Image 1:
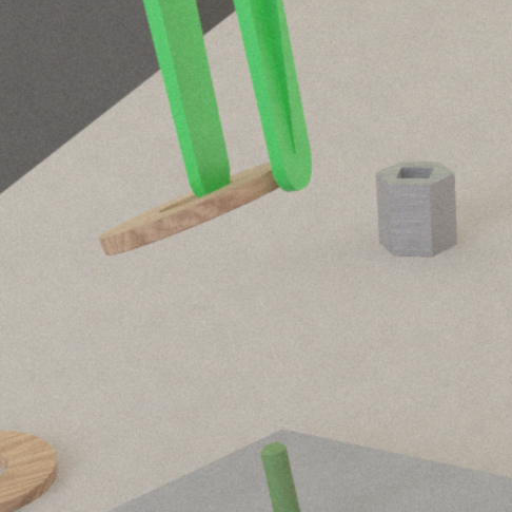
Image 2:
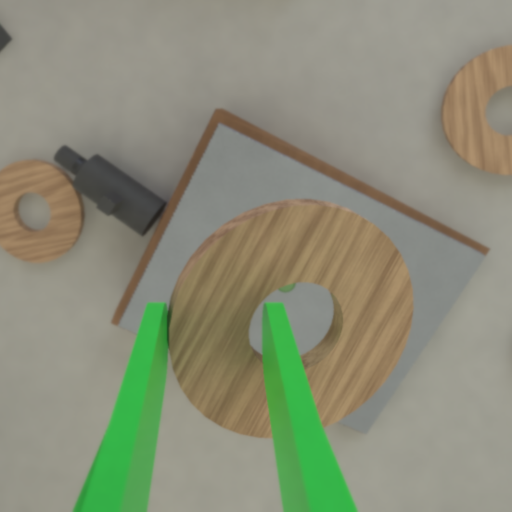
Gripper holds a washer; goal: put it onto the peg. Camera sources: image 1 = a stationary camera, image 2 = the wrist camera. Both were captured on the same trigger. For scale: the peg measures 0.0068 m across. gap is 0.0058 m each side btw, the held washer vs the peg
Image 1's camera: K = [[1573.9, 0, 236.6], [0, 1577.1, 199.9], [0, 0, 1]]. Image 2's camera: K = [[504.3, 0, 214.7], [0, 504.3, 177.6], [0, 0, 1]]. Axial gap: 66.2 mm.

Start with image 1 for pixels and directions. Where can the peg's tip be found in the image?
(272, 446)
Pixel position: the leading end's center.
(202, 214)
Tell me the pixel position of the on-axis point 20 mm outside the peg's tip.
(255, 370)
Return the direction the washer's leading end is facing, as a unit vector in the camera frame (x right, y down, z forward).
[0.38, 0.92, 0.08]
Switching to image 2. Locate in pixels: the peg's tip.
(286, 284)
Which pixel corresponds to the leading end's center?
(289, 316)
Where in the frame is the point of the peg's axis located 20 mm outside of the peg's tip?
(295, 314)
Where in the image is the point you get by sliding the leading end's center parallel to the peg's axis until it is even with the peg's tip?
(259, 212)
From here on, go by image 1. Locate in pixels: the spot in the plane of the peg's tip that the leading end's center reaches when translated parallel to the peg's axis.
(263, 486)
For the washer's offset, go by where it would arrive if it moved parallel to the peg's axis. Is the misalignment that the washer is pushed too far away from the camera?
No
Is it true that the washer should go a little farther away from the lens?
Yes
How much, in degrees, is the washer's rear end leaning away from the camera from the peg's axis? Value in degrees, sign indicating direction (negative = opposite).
6
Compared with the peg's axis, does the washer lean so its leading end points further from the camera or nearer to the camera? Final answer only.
nearer
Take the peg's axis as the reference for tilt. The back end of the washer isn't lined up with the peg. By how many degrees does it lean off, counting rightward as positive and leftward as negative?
-10°
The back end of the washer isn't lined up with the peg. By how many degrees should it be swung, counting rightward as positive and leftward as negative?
+10°
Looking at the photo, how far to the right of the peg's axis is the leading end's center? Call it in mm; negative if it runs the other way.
-4.2
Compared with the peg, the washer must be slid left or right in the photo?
Right
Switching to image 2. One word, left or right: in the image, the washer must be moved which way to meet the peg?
right
